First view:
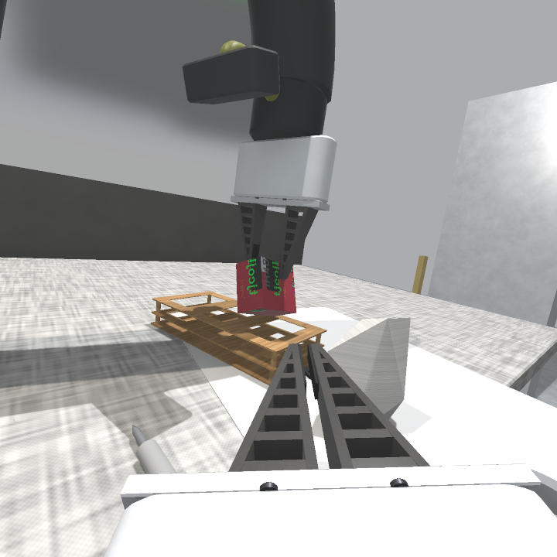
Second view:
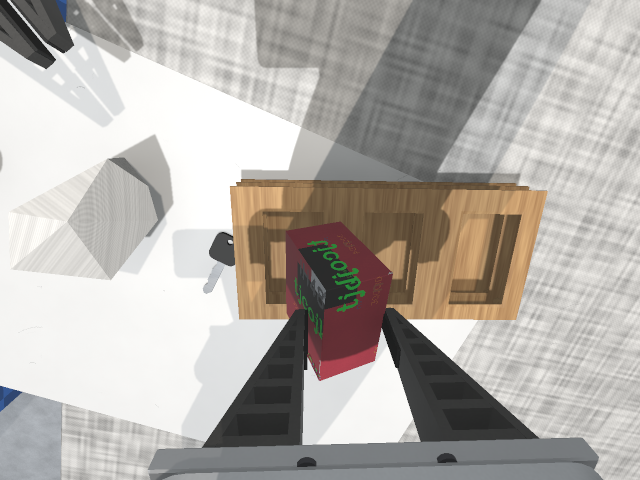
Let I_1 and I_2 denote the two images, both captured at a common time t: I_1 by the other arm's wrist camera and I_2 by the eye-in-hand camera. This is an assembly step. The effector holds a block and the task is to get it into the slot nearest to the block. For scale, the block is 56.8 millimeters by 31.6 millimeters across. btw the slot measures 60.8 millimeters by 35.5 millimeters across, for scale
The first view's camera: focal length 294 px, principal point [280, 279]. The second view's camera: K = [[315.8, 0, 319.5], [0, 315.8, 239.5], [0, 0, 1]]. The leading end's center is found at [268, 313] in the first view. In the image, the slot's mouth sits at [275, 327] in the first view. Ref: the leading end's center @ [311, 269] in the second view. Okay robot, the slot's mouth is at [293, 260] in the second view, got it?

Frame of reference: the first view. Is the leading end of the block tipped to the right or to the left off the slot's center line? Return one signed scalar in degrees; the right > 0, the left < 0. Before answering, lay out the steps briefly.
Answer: Leading end at [268, 313]
30 mm back along its center line: [266, 284]
If it were straight, that would be at [271, 283]
The difference has a component of 5.4 px to the left
At about 0.99 px/mm, that's 5.4 / 0.99 = 5.5 mm
Its back end leans asin(5.5 / 30) = 11° that way, so its leading end points to the right
Answer: 11
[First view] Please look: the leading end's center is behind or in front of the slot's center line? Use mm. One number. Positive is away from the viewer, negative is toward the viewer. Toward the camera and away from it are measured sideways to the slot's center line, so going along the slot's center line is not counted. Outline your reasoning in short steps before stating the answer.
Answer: The first view: leading end at [268, 313], slot at [275, 327]
The second view: leading end at [311, 269], slot at [293, 260]
Let g be the gap along the axis, d the offset away from the first view's camera, and s the offset to the right in the first view
s ≈ -9.0 mm
In the first view it looks 13.7 mm out along the axis: 0.95 g + 0.33 d + 0.01 s = 13.7
In the second view it looks 11.1 mm across the axis (right is positive): 0.69 d - 0.72 s = 11.1
Solving: g = 12.2 mm, d = 6.7 mm
Answer: 6.7
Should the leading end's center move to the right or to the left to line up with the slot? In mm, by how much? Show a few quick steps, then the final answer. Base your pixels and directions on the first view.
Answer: Leading end at [268, 313], slot at [275, 327]
Gap along the axis ≈ 12.3 mm
Pushed straight in, it lands at [267, 324]
Its miss has a component of 8.9 px to the left
Scale that way ≈ 1.0 px/mm
Offset = 8.9 / 1.0 = 8.9 mm
Answer: Right, 8.9 mm
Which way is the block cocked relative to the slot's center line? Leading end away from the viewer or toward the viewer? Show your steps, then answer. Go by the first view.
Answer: If it were straight, the block would be seen about 74° from end-on
It's seen about 98° from end-on
Its back end leans 98 - 74 = 24° away from the viewer, so its leading end points toward the viewer
Answer: Toward
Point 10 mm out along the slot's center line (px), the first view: [276, 318]
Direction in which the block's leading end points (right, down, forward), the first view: [0.07, 0.97, -0.24]
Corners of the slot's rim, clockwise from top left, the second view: [262, 211], [323, 212], [321, 304], [266, 304]
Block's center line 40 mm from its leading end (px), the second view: [344, 316]
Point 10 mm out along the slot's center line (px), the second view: [292, 267]
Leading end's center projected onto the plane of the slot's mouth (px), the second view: [311, 260]
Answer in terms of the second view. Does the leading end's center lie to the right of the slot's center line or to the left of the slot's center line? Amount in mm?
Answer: Right, 11.2 mm
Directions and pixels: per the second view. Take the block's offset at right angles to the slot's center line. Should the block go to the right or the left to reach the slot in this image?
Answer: The left
